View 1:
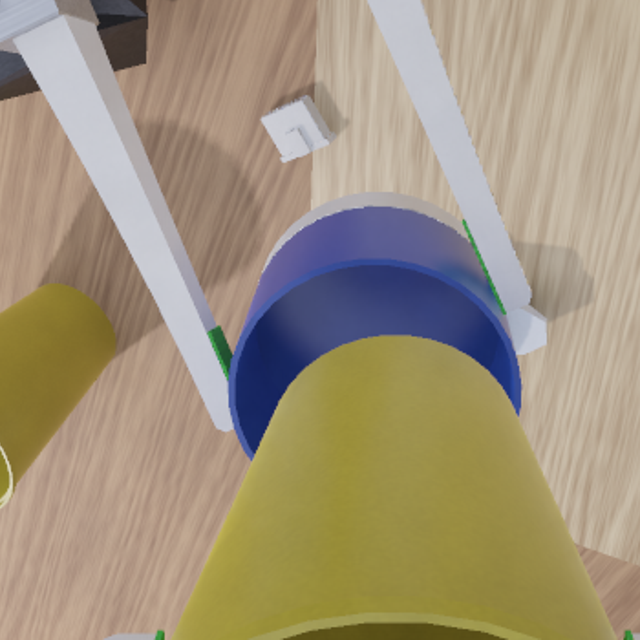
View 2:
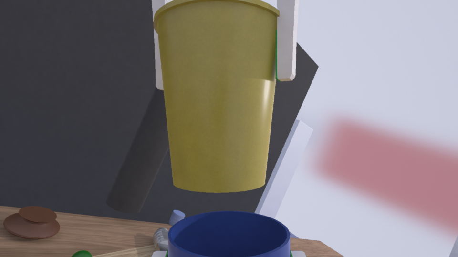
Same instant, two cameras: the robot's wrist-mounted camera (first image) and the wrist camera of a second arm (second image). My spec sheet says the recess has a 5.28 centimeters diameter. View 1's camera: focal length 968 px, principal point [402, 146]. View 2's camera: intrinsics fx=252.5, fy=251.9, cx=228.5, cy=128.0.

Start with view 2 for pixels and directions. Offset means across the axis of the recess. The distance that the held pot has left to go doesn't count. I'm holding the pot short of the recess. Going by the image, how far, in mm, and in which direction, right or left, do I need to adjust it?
4.5 mm, right
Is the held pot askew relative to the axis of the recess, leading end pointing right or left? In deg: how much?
0.0 degrees
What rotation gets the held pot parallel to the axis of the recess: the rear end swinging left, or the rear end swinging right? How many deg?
0.0 degrees
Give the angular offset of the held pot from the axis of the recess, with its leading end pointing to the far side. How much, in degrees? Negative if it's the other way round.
0.0
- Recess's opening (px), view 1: [374, 395]
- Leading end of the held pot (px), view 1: [395, 450]
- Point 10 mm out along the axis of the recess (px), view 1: [373, 424]
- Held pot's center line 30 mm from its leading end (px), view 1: [394, 575]
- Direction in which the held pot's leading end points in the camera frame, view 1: [-0.01, -0.26, 0.97]
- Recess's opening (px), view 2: [229, 229]
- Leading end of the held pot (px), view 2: [219, 181]
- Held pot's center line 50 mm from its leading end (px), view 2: [219, 74]
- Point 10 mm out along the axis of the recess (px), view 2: [229, 207]
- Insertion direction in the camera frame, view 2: [0.00, 1.00, -0.01]
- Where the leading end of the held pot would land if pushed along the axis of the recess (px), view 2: [219, 230]
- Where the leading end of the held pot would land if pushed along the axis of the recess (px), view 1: [395, 384]
